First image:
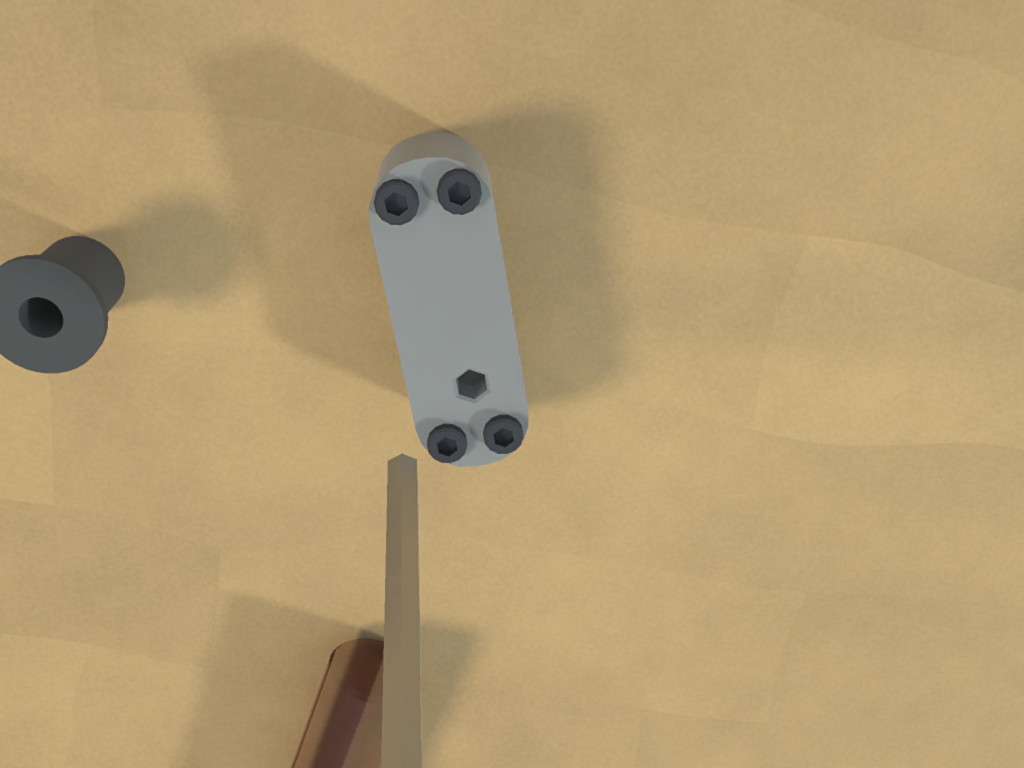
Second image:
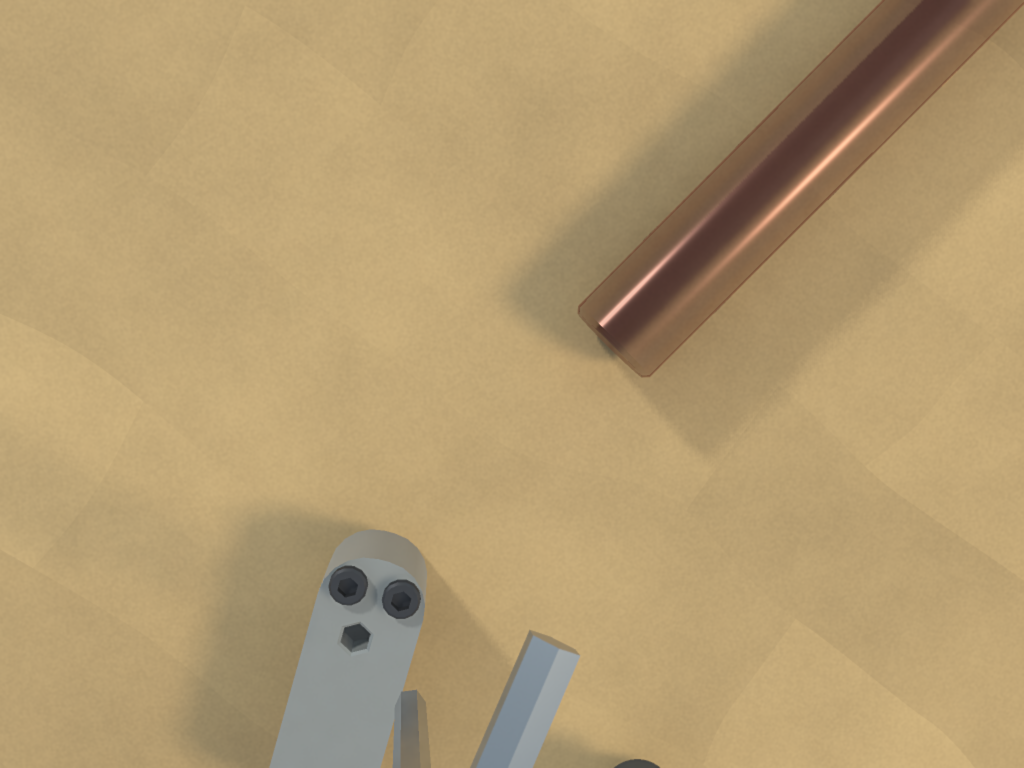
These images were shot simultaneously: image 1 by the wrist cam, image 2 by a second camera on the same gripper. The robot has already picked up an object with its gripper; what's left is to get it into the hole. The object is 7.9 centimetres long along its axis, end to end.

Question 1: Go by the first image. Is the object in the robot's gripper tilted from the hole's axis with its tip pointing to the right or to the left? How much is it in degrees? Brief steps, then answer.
Tip at (402, 465)
30 mm back along its center line: (402, 628)
If it were straight, that would be at (391, 594)
The difference has a component of 11.2 px to the right
At about 8.65 px/mm, that's 11.2 / 8.65 = 1.3 mm
Its rear end leans asin(1.3 / 30) = 2° that way, so its tip points to the left
=> left, 2°

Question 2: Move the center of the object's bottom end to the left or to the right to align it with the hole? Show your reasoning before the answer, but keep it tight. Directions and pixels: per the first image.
Tip at (402, 465), hole at (471, 385)
Gap along the axis ≈ 21.0 mm
Pushed straight in, it lands at (408, 400)
Its miss has a component of 62.6 px to the left
Scale that way ≈ 6.28 px/mm
Offset = 62.6 / 6.28 = 10.0 mm
=> right

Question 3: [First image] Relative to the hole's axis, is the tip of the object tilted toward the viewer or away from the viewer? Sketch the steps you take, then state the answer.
If it were straight, the object would be seen about 30° from end-on
It's seen about 40° from end-on
Its rear end leans 40 - 30 = 10° away from the viewer, so its tip points toward the viewer
=> toward

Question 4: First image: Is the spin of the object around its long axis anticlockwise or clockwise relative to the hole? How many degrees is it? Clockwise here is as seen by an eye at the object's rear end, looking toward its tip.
clockwise, 9°

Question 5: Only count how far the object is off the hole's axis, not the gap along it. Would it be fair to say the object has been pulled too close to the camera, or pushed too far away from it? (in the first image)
pushed

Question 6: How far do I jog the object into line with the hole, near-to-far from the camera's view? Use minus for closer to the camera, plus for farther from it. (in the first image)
-2.8 mm
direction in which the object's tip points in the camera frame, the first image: [-0.08, -0.58, 0.81]
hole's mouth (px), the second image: (355, 639)
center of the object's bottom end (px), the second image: (410, 703)
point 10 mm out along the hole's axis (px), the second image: (349, 662)
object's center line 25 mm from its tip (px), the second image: (411, 755)
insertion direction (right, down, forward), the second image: [-0.06, -0.13, 0.99]
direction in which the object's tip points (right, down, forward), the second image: [-0.10, 0.05, 0.99]
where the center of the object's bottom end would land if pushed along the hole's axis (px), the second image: (414, 650)

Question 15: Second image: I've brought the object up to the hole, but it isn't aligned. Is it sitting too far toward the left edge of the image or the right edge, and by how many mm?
The right edge, 10.4 mm
